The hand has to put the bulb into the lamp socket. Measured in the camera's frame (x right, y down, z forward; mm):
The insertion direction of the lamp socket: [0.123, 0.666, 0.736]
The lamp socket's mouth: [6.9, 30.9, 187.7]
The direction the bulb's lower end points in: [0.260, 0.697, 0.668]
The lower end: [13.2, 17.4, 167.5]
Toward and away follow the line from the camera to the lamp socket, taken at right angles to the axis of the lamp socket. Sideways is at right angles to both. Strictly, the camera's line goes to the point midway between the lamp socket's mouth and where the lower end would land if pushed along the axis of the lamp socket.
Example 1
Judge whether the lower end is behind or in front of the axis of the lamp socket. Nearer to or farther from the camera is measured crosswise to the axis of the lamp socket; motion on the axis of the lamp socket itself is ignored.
in front
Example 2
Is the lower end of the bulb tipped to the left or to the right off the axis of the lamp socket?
right
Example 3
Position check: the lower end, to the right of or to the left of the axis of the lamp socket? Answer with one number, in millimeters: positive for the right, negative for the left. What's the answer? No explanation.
8.8
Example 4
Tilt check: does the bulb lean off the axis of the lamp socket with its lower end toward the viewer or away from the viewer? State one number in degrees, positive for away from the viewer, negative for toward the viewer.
-5
